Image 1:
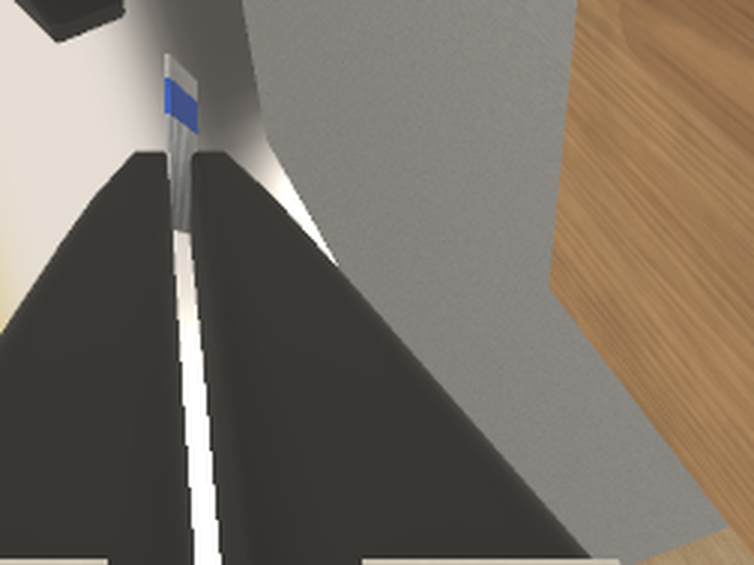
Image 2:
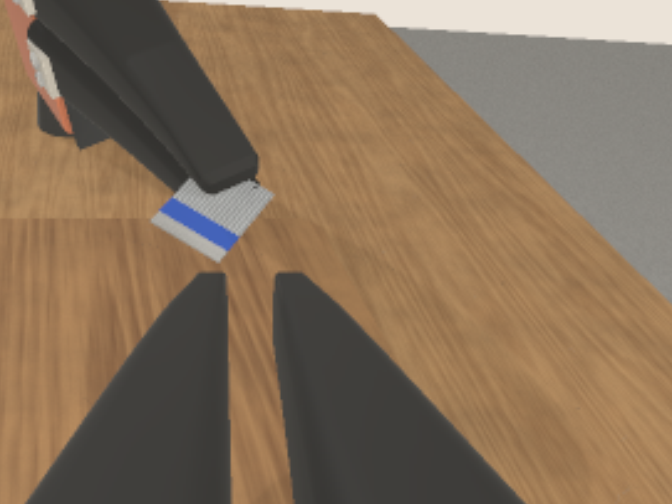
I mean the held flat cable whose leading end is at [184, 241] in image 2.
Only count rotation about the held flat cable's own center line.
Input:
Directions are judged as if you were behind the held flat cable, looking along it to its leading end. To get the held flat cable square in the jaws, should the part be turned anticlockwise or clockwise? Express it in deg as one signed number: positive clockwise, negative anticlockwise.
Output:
15
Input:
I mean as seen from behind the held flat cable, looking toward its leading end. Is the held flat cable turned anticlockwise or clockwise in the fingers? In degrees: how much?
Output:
15 deg anticlockwise
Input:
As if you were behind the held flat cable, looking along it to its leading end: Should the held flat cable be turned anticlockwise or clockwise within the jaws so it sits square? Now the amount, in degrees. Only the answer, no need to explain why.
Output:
15 deg clockwise
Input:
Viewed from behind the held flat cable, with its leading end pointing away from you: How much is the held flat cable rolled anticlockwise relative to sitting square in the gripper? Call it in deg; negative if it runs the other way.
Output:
15
